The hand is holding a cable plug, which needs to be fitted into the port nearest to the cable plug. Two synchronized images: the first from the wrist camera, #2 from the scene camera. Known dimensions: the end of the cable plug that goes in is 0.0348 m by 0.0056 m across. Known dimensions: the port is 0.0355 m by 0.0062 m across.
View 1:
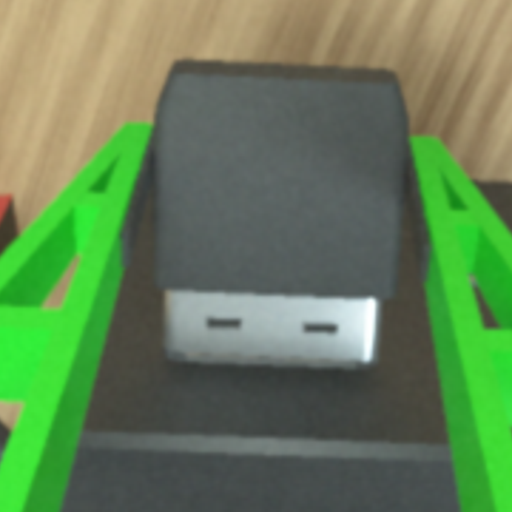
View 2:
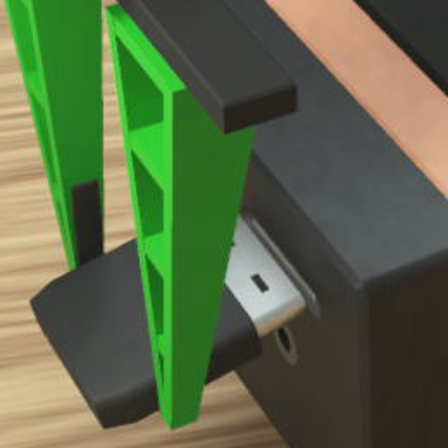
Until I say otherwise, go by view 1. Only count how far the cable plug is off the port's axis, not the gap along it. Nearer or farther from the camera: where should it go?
farther
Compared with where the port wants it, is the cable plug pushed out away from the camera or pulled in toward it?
Pulled in
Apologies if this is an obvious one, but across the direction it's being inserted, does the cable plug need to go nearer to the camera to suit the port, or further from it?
further
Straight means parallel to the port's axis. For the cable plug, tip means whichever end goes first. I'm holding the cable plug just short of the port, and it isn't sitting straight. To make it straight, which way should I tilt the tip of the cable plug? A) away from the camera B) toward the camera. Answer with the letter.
A
